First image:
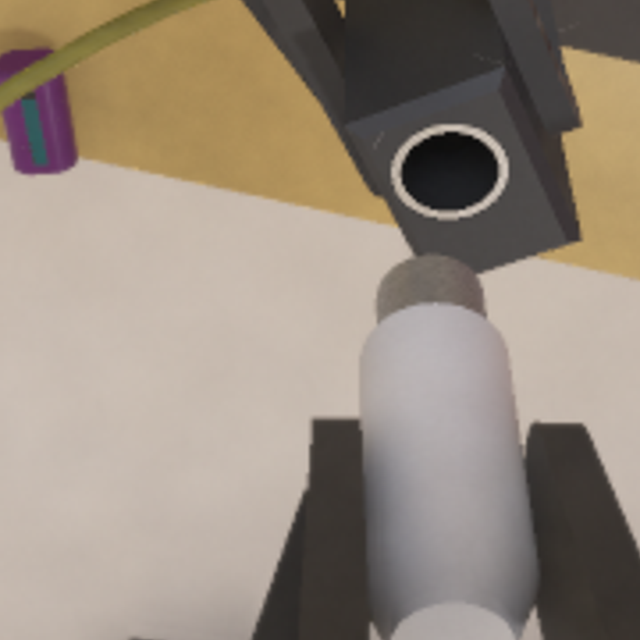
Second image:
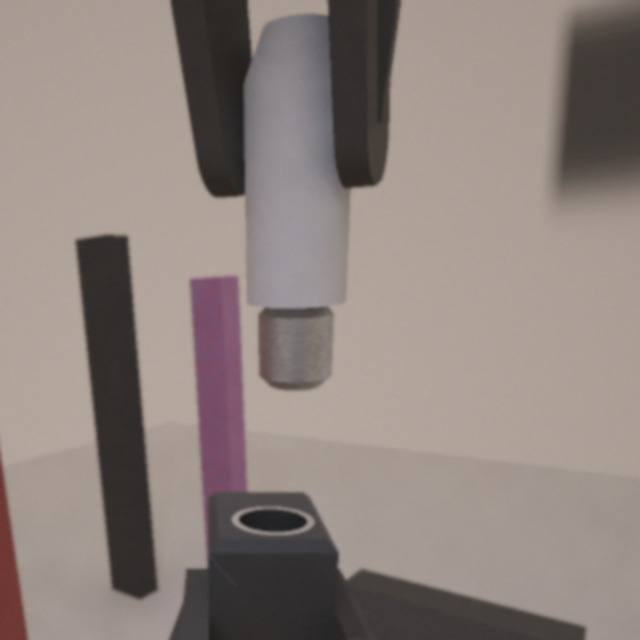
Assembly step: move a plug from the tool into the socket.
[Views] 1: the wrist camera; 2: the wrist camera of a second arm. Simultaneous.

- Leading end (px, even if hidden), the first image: (429, 290)
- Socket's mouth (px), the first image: (449, 172)
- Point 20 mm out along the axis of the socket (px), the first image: (458, 269)
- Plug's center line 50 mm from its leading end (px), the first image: (451, 622)
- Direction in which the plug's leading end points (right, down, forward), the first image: [0.01, -0.51, 0.86]
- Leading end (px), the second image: (294, 384)
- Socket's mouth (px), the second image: (272, 520)
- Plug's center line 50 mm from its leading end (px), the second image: (299, 47)
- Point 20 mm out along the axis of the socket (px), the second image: (275, 416)
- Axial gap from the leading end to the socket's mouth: 26.2 mm
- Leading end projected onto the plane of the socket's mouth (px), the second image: (289, 526)
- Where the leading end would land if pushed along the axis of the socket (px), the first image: (421, 160)
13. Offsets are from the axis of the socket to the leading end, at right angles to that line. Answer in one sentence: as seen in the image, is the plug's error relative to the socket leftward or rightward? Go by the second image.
Its error is rightward.
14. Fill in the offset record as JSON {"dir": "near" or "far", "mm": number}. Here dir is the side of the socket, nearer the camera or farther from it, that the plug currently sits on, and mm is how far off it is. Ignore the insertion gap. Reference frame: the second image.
{"dir": "near", "mm": 2.9}
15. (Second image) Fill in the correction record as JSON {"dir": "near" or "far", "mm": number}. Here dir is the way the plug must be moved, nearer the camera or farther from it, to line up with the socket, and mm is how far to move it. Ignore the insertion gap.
{"dir": "far", "mm": 2.9}
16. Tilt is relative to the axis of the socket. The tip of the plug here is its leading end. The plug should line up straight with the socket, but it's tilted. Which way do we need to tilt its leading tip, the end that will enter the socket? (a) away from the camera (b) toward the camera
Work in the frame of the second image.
b
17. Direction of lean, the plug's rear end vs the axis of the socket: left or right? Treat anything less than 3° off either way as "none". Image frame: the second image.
none
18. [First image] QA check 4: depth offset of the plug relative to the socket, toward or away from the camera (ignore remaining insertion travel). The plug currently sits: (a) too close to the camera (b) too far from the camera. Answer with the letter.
a
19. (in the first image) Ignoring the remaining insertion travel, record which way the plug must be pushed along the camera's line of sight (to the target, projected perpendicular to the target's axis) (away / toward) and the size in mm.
Away, 2.3 mm
